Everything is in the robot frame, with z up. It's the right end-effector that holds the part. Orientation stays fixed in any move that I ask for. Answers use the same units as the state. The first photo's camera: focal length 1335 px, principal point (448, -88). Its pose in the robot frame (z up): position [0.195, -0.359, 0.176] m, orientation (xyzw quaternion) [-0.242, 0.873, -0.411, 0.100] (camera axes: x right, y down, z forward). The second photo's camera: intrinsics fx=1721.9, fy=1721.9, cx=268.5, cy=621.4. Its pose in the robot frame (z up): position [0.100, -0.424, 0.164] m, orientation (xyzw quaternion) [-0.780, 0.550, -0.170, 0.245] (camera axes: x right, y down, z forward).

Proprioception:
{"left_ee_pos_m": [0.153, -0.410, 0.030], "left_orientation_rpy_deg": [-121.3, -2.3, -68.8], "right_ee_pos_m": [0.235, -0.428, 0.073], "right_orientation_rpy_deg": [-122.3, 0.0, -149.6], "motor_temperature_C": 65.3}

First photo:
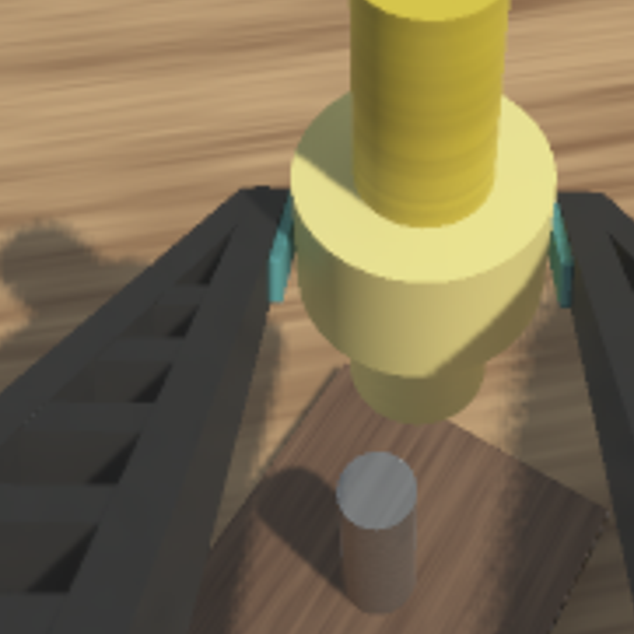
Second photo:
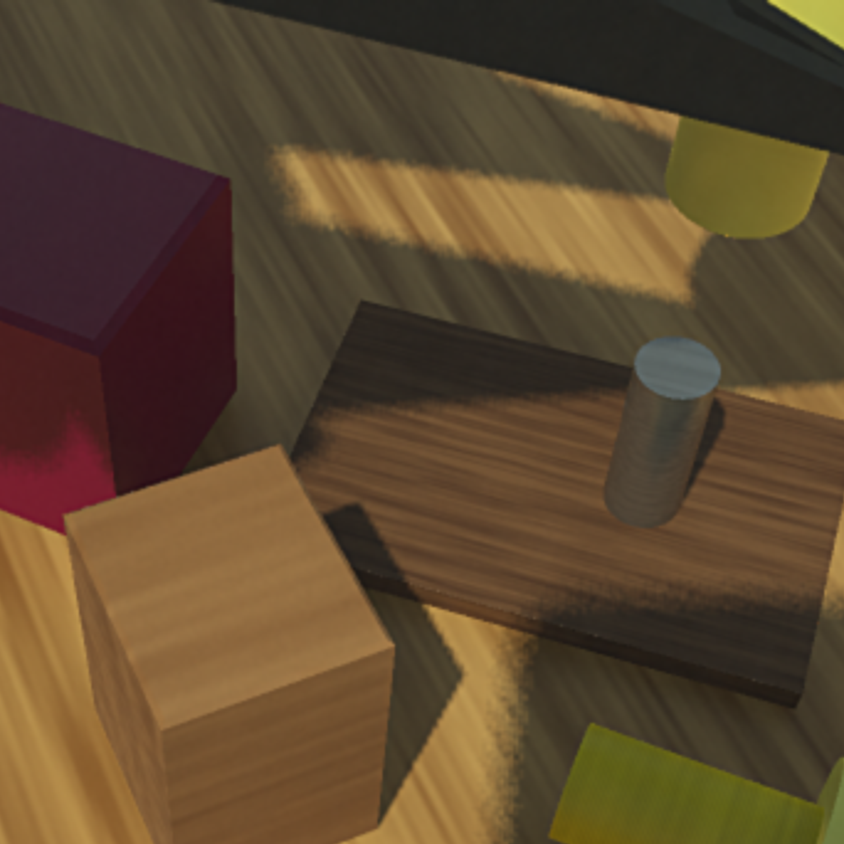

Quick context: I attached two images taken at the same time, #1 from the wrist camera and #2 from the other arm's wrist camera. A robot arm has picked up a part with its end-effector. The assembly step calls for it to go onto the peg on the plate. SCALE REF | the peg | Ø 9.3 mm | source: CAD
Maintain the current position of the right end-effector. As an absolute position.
[0.235, -0.428, 0.073]
